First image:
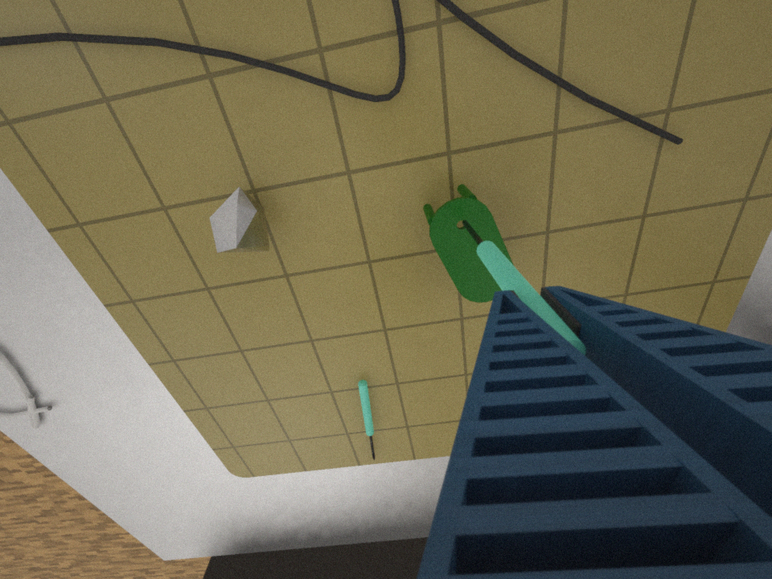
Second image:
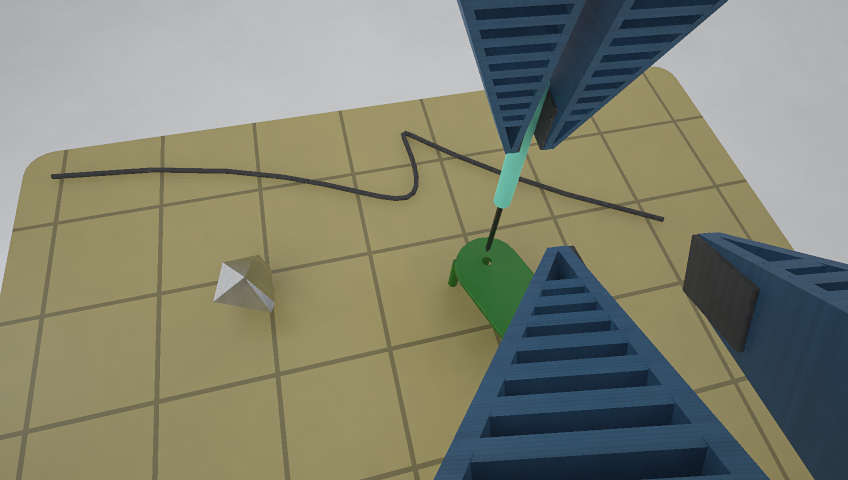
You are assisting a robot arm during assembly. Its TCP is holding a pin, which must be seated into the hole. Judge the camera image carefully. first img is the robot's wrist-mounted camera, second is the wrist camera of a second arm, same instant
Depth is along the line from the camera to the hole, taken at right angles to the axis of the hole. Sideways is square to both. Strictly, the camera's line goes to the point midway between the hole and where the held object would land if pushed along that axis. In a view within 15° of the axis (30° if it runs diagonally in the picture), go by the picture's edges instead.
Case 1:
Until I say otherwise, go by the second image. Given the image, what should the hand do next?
Tilt the pin's tail end 3° toward the camera, pivoting on its tip. Shift the pin 1.7 mm right and 3.0 mm toward the camera. Then push it straight in.
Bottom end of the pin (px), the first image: (463, 220)
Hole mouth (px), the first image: (461, 225)
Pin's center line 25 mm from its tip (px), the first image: (475, 236)
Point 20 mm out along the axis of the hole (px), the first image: (470, 240)
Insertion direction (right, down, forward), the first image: [0.00, -0.51, 0.86]
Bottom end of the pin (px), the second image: (486, 251)
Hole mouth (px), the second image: (487, 260)
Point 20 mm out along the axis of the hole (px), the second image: (494, 241)
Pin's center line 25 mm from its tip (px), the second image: (495, 223)
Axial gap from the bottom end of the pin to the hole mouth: 3.0 mm
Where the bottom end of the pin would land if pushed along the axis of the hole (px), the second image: (485, 254)
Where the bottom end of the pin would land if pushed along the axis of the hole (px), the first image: (461, 218)
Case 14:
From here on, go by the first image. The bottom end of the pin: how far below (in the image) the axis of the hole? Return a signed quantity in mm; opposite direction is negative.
-3.4
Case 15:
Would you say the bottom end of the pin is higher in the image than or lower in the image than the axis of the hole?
Higher
